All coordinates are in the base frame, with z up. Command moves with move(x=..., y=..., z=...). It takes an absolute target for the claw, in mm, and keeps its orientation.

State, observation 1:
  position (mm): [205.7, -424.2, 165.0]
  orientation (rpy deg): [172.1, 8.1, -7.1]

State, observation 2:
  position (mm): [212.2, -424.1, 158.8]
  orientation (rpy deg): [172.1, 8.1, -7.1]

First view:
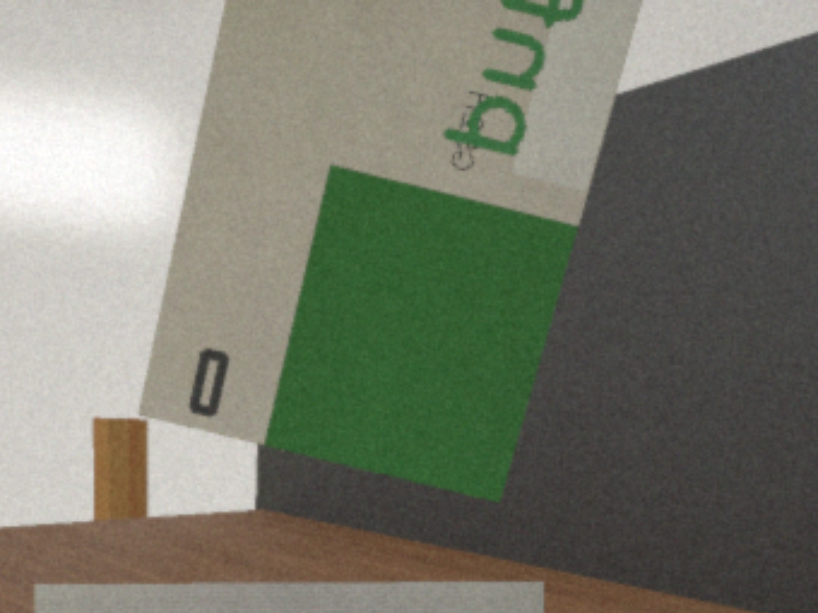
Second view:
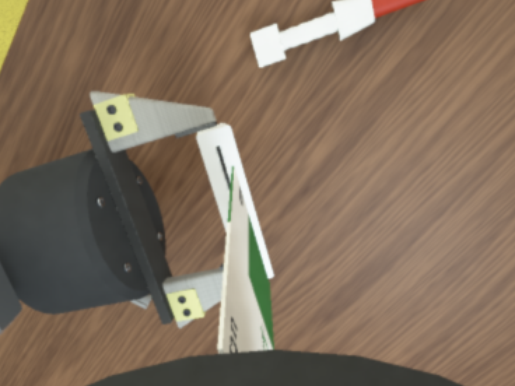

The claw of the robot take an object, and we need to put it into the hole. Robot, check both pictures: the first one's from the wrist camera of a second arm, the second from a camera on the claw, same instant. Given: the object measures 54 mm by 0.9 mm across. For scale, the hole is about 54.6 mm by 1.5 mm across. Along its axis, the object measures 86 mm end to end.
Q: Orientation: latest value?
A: [172.1, 8.1, -7.1]

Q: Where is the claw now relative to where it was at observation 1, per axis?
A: [6.5, 0.1, -6.2]

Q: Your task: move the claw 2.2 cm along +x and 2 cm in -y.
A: move(x=234.2, y=-444.1, z=158.8)
